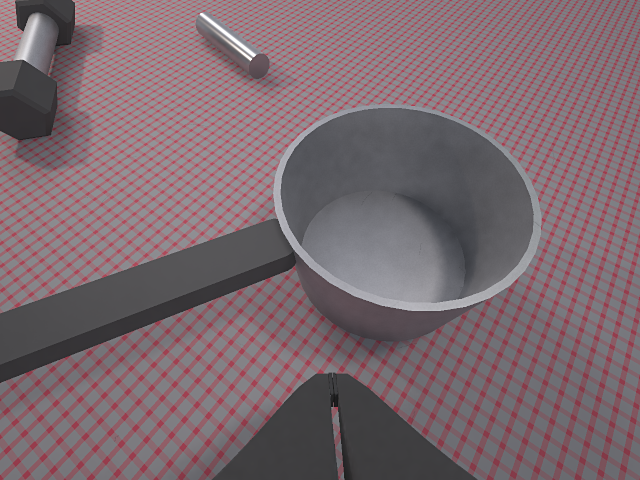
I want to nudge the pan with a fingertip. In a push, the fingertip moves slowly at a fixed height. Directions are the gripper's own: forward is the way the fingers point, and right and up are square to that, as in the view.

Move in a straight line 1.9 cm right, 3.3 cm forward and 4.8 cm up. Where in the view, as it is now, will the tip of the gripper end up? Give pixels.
(370, 246)

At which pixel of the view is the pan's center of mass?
(375, 237)

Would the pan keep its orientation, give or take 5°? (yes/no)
yes

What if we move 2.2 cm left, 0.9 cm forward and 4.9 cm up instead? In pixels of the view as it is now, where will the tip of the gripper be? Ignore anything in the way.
(277, 246)

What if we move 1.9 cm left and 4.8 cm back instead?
(261, 465)

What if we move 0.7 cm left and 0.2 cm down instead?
(312, 382)

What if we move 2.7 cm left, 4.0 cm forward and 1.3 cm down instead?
(273, 367)
